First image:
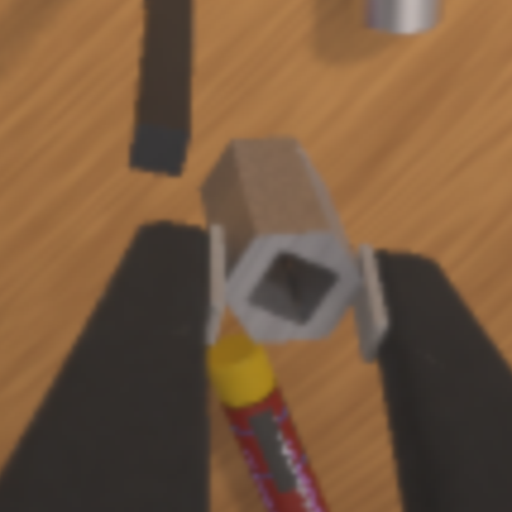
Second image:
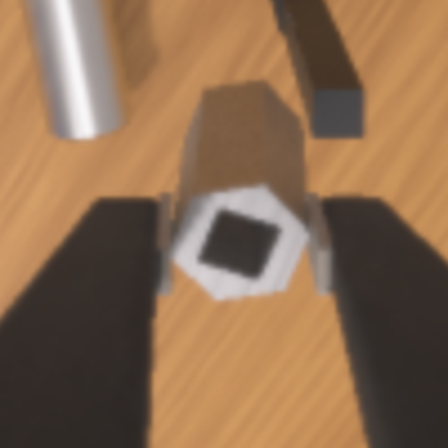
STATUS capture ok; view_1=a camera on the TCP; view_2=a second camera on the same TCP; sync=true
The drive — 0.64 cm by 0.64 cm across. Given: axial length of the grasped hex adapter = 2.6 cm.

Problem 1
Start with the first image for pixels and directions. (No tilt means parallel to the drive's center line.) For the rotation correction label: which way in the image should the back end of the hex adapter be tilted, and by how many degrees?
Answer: Left, 4.4°
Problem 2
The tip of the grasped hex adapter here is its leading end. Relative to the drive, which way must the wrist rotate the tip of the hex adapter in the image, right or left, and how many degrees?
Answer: Right, 4.4 degrees
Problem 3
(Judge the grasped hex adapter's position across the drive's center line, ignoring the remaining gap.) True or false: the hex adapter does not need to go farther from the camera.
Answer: True
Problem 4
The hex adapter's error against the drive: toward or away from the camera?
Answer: Away
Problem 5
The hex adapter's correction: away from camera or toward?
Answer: Toward the camera.
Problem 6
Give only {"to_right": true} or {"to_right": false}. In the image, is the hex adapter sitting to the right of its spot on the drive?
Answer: {"to_right": true}
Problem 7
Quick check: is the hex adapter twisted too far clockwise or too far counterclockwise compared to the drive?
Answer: clockwise
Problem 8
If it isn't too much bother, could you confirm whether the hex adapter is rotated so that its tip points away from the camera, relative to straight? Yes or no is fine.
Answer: Yes
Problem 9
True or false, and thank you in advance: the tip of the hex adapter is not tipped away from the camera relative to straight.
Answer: False
